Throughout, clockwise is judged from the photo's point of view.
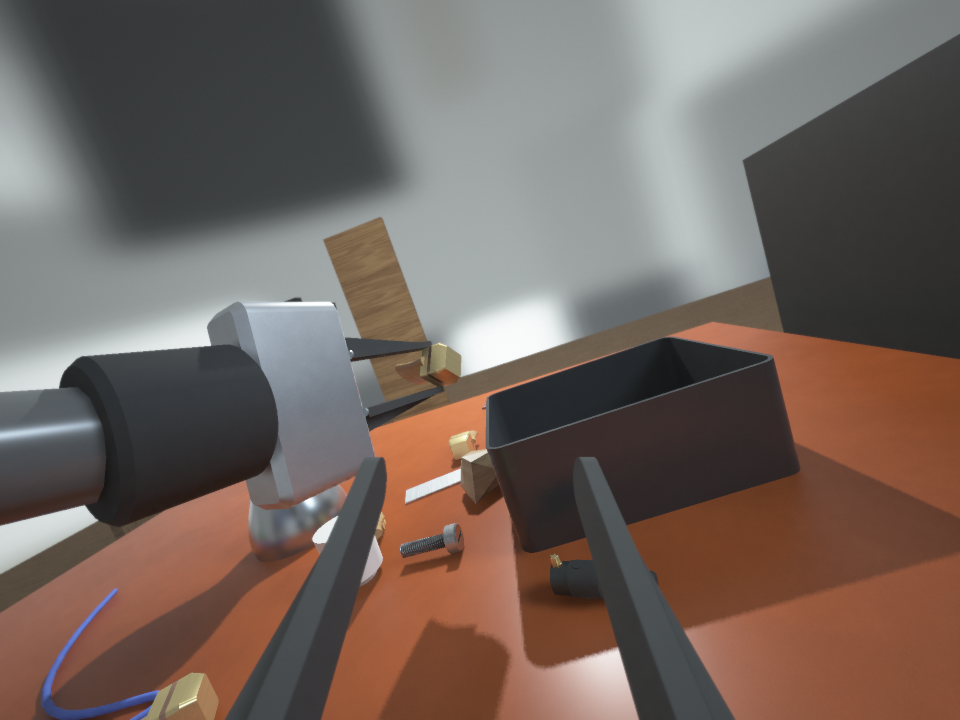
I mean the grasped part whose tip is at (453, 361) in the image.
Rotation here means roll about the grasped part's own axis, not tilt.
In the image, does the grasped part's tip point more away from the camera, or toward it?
Toward
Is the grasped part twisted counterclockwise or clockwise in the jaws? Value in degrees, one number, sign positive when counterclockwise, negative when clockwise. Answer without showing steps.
-30
